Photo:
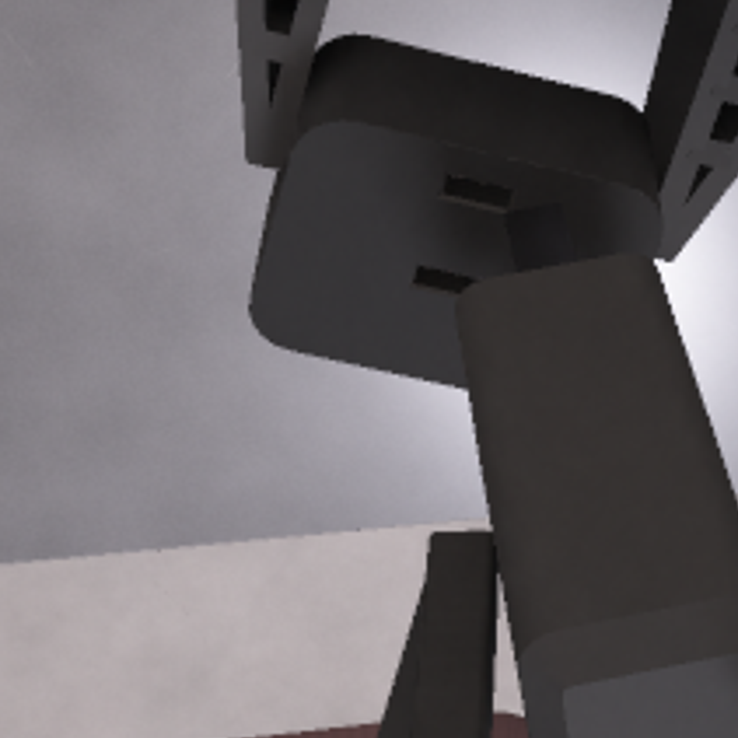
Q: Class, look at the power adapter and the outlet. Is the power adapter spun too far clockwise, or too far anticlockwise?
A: anticlockwise

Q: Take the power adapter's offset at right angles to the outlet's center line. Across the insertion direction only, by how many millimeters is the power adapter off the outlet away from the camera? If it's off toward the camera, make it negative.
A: +1.4 mm

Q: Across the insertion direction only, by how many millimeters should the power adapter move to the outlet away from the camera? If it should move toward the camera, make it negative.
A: -1.4 mm

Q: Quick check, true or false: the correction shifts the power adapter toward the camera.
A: True

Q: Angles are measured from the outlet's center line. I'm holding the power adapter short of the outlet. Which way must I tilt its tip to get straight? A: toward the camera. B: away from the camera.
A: B

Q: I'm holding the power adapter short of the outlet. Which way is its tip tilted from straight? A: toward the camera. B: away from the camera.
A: A

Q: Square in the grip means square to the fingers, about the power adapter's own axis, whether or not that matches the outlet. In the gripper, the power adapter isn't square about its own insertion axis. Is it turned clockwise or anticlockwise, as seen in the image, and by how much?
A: anticlockwise, 3°

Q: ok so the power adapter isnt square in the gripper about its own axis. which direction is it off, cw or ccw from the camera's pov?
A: ccw

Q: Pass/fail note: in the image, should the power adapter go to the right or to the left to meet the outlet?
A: To the left

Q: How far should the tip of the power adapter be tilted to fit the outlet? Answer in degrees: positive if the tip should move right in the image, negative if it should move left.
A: +8°

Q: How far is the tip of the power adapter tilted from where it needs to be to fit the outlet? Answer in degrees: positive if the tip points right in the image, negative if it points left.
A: -8°
